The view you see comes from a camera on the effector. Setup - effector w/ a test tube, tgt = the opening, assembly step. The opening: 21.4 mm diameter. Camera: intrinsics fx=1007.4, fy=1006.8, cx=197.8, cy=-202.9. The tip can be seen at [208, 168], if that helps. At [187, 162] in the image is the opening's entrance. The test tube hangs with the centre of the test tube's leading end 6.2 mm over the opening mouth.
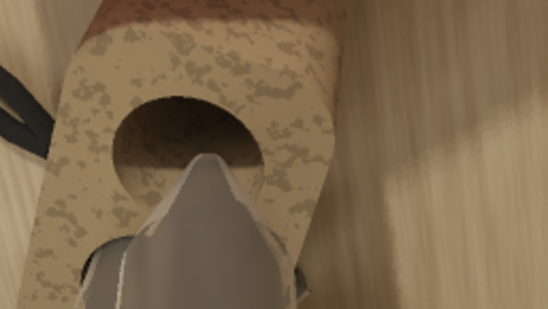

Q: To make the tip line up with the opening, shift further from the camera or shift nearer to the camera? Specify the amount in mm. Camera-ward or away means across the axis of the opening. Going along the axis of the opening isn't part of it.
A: Further, 5 mm
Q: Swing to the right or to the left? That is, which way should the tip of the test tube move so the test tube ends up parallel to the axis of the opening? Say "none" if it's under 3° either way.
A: Right
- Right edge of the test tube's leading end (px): [226, 172]
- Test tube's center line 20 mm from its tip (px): [206, 293]
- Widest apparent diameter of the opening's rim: 156 px
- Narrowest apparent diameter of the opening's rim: 125 px
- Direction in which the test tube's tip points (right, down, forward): [0.02, -0.34, 0.94]
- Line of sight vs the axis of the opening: 40°
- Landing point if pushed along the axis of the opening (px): [216, 138]
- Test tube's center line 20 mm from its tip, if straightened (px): [176, 287]
